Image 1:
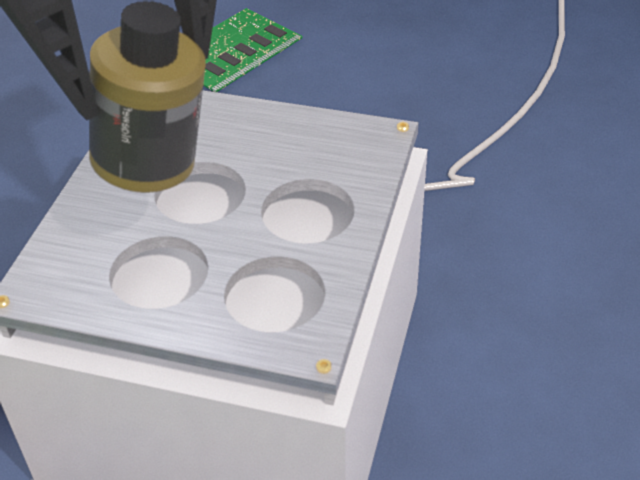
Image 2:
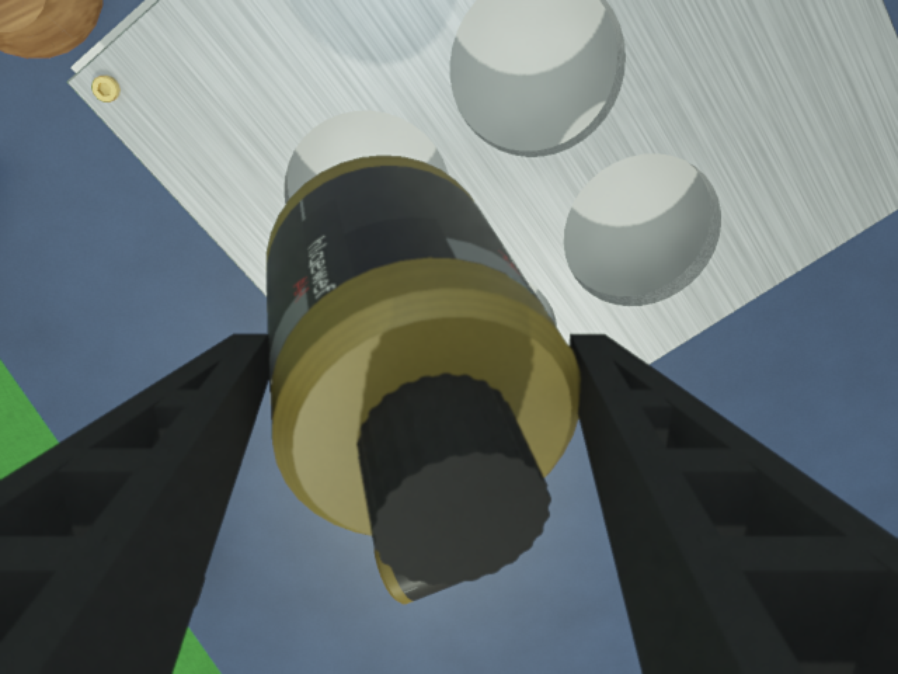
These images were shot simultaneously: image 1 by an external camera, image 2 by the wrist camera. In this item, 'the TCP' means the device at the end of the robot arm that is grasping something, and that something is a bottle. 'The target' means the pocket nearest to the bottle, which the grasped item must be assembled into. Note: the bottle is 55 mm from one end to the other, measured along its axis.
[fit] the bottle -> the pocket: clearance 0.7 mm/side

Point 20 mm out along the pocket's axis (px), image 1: [150, 231]
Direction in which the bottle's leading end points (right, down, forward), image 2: [-0.21, -0.53, 0.82]
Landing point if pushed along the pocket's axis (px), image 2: [383, 180]
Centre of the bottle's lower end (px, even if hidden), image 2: [378, 258]
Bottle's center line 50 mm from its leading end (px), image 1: [150, 31]
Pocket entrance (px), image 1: [158, 271]

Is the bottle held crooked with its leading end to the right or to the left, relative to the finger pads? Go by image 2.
Left

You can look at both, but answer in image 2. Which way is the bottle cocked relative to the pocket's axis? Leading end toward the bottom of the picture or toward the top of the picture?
Up

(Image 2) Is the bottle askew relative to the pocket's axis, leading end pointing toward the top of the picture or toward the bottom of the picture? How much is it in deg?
Up, 6°

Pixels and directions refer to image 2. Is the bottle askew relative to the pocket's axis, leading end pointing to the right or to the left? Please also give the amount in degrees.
Left, 9°

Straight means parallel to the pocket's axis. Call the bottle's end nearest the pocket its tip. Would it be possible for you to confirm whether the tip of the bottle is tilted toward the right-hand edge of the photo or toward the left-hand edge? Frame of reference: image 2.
It is tilted toward the left-hand edge.

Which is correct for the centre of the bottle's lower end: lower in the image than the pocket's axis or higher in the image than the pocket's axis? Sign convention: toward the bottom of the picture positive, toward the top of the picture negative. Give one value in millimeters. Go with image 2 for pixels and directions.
-3

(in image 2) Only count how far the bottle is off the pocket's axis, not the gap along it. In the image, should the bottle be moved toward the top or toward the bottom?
Bottom
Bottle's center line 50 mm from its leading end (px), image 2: [451, 485]
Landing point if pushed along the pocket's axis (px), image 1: [161, 261]
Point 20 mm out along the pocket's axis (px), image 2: [364, 224]
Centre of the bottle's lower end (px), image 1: [142, 161]
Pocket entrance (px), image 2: [368, 196]
